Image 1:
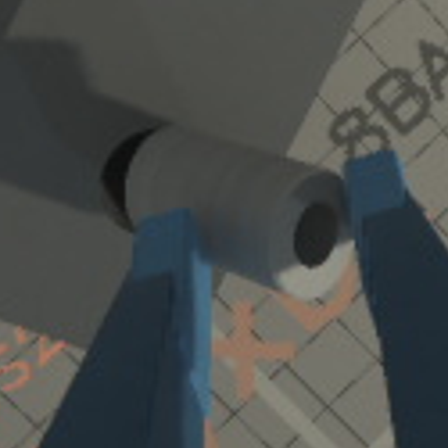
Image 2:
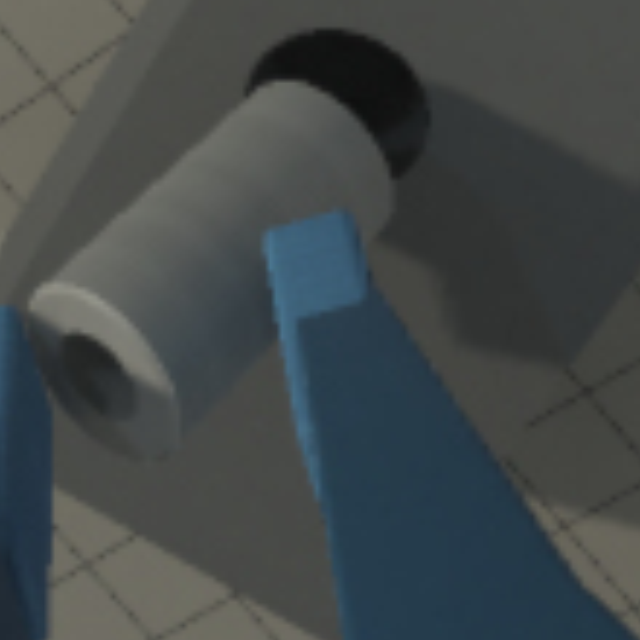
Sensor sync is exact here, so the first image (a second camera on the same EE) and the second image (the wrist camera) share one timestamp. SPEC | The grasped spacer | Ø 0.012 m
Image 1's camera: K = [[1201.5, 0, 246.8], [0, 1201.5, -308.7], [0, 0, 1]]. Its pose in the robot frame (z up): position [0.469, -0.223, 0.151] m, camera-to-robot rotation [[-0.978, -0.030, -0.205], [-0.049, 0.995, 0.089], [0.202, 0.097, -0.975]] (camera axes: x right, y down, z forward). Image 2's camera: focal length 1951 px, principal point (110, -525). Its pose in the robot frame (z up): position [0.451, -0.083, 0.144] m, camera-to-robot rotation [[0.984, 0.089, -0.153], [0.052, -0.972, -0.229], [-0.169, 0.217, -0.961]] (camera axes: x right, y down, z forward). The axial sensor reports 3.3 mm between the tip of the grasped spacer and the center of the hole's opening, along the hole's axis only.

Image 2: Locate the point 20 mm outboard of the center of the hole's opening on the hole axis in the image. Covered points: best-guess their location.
(315, 293)
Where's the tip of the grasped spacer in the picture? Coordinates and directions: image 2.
(317, 159)
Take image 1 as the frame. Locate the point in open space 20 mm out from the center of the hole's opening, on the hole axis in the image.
(183, 285)
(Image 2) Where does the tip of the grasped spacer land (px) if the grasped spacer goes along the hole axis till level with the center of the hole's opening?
(320, 133)
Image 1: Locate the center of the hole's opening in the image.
(156, 182)
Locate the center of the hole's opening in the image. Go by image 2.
(335, 113)
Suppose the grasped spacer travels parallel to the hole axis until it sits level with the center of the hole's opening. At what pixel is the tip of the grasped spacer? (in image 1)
(165, 167)
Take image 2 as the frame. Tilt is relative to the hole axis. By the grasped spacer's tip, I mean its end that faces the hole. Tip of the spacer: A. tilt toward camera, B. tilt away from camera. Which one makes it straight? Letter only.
B
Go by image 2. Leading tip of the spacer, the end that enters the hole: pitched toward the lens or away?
Toward the lens
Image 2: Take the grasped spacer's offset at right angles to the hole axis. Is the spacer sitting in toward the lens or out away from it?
out
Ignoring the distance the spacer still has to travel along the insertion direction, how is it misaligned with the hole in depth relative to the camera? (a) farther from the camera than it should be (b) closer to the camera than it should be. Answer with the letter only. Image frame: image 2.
a
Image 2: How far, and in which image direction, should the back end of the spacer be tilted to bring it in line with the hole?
29° to the right
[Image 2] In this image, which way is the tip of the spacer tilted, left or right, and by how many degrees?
Right, 29 degrees
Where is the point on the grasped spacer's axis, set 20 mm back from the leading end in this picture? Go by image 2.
(129, 346)
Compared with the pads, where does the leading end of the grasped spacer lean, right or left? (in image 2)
Right
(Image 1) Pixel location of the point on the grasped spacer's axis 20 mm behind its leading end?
(295, 227)
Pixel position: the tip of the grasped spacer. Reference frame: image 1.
(169, 182)
